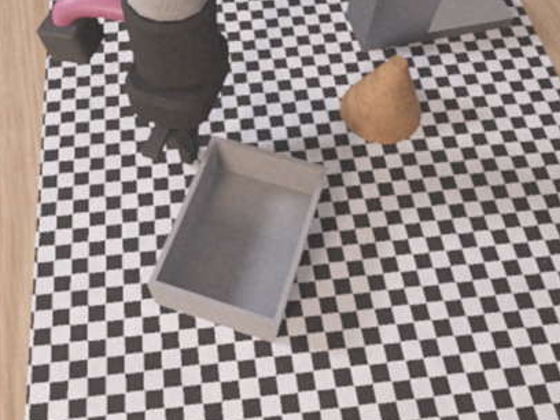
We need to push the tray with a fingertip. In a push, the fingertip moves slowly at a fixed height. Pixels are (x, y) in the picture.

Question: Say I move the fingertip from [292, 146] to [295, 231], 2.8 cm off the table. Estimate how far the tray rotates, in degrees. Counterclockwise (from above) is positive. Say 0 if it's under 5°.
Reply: -29

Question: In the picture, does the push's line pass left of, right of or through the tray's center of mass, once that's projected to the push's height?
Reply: Right of it
